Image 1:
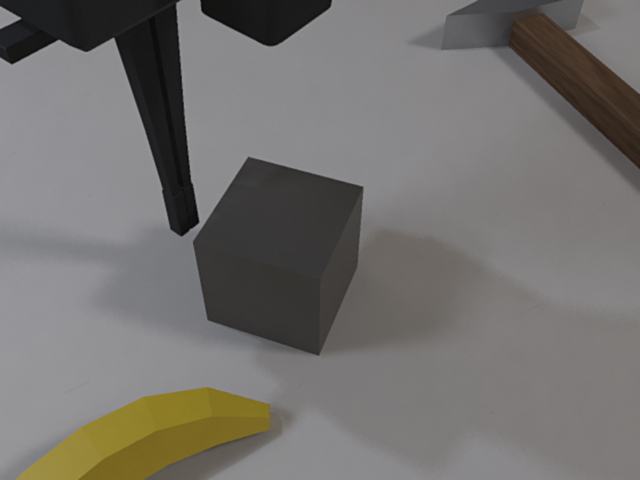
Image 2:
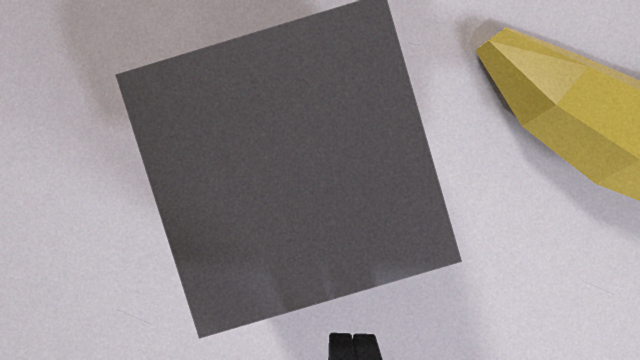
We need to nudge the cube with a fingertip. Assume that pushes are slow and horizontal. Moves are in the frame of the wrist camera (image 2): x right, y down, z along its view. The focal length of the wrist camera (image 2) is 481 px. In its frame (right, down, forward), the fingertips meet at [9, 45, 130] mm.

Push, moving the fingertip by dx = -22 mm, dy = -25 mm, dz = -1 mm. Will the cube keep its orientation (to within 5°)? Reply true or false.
false

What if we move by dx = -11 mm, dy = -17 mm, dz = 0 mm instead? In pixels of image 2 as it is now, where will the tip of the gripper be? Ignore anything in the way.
[312, 283]

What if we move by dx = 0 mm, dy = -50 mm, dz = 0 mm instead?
[351, 161]

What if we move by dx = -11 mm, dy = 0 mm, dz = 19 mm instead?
[311, 326]

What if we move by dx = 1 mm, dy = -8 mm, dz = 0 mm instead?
[357, 317]

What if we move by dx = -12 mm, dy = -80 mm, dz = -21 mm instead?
[305, 24]
